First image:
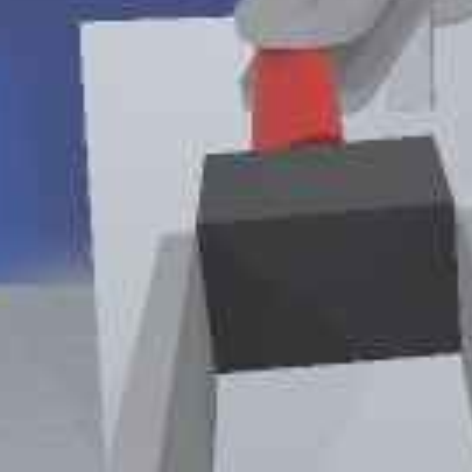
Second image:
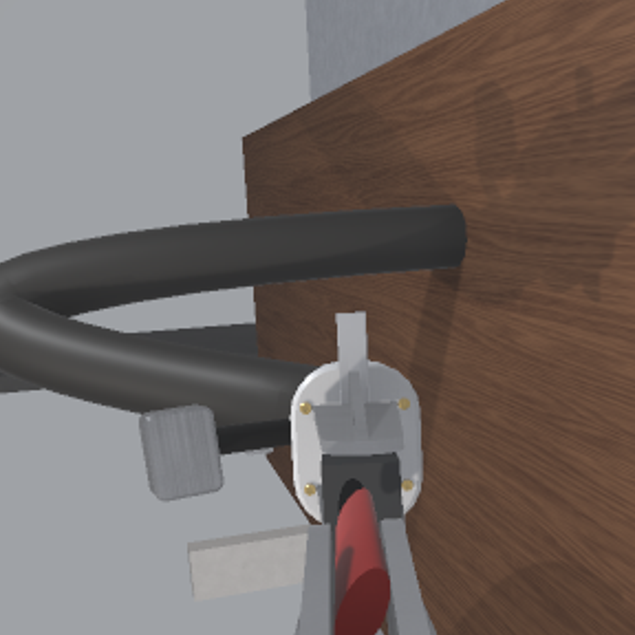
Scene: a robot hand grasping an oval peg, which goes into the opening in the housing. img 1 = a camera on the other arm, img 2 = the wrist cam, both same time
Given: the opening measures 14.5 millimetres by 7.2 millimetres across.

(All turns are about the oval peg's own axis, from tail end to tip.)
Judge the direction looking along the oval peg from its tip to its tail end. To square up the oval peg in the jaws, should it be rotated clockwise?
Yes
